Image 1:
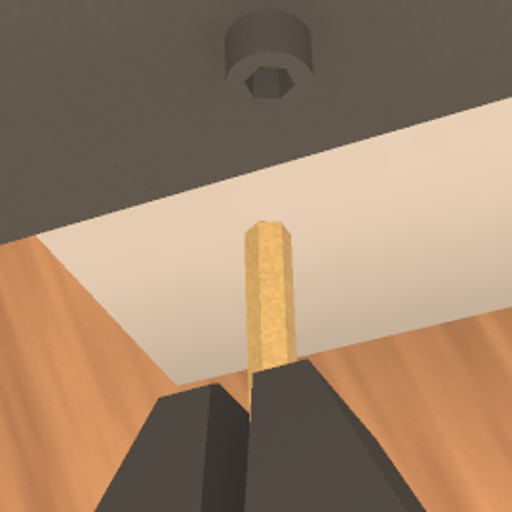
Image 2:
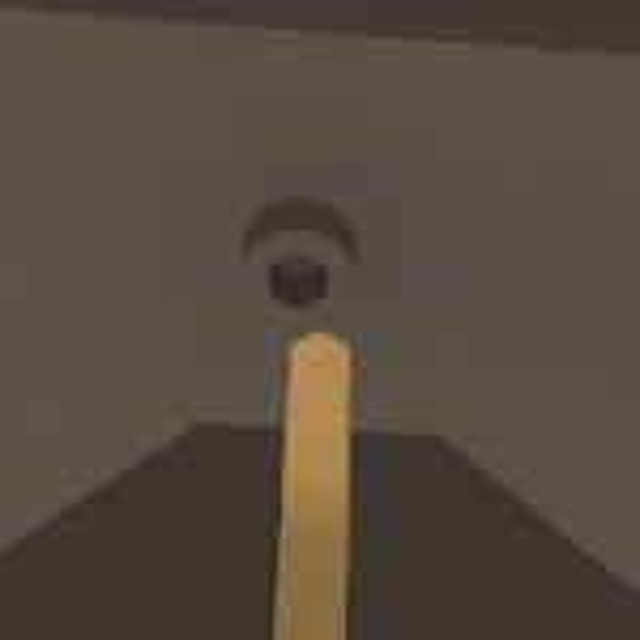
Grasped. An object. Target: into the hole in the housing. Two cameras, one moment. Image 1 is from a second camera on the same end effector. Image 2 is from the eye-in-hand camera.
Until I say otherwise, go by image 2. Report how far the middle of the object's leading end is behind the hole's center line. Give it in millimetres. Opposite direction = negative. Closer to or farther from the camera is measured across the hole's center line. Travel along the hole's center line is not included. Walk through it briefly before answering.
Image 2: leading end at (319, 357), hole at (298, 280)
Image 1: leading end at (267, 232), hole at (269, 83)
Let g be the gap along the axis, d the offset away from image 2's camera, and s the offset to the right in image 2
s ≈ 1.7 mm
In image 2 it looks 4.6 mm out along the axis: 0.47 g + 0.88 d - 0.01 s = 4.6
In image 1 it looks 12.4 mm out along the axis: 0.74 g - 0.62 d + 0.26 s = 12.4
Solving: g = 14.2 mm, d = -2.3 mm
=> -2.3
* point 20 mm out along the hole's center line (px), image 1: (276, 268)
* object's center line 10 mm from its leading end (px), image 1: (271, 330)
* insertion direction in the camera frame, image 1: [-0.02, -0.89, 0.46]
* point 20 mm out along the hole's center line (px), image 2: (288, 438)
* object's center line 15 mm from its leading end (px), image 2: (314, 494)
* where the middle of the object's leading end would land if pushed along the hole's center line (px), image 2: (323, 252)
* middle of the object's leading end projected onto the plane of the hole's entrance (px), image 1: (263, 104)

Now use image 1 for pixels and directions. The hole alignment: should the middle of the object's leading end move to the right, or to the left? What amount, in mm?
0.7 mm right

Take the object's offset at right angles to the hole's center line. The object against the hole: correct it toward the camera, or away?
toward the camera

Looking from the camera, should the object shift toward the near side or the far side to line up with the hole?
Near side
